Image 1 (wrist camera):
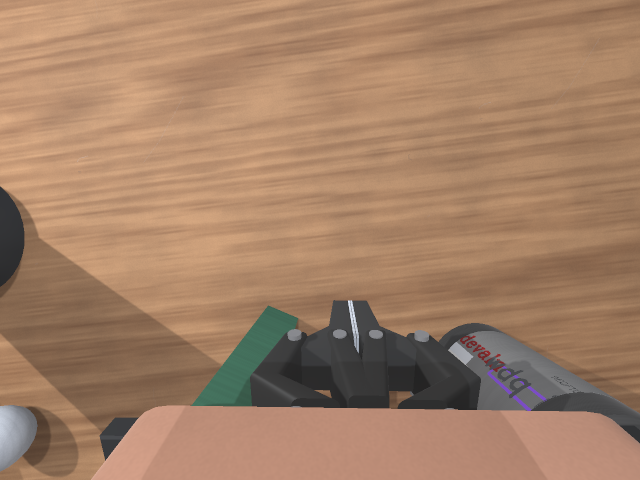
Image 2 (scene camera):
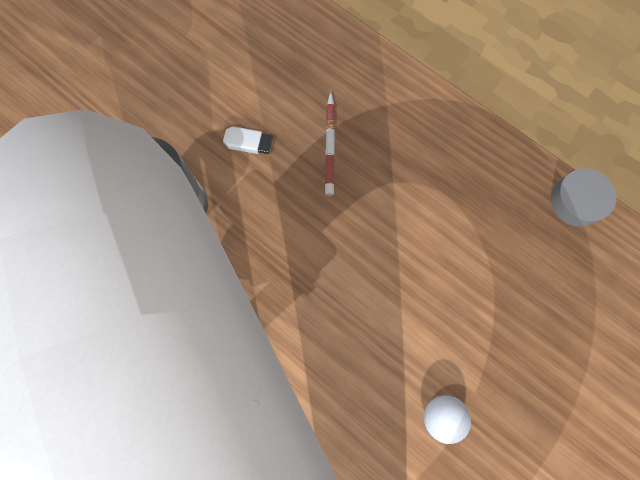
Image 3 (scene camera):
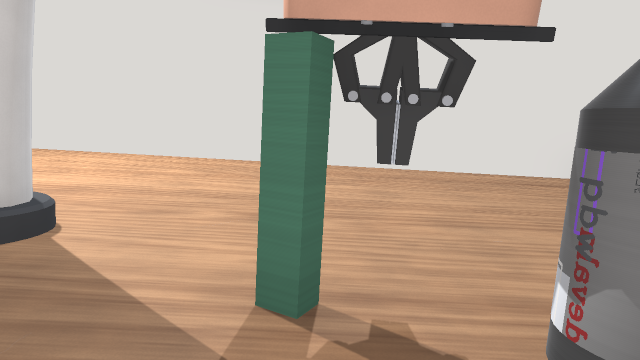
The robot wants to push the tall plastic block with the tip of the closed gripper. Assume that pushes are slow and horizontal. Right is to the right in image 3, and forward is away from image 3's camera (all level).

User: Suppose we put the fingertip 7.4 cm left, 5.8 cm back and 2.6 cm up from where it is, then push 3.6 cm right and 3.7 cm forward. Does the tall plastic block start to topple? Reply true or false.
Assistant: true
